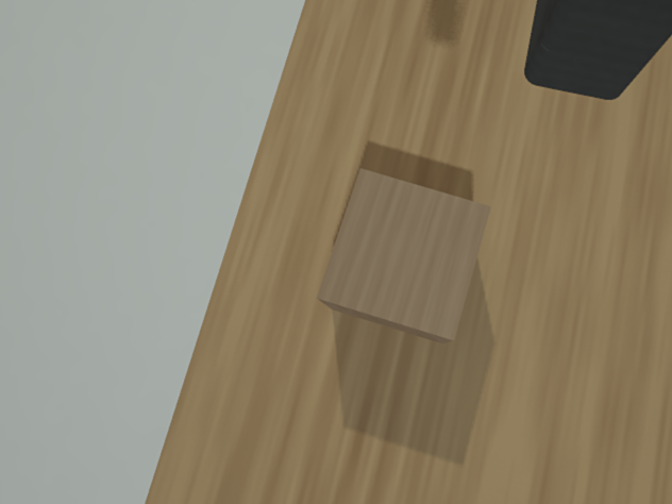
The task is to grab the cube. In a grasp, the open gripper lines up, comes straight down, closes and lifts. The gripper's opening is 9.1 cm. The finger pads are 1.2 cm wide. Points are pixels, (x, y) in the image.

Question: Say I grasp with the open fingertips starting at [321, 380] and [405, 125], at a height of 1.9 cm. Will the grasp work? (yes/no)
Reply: yes
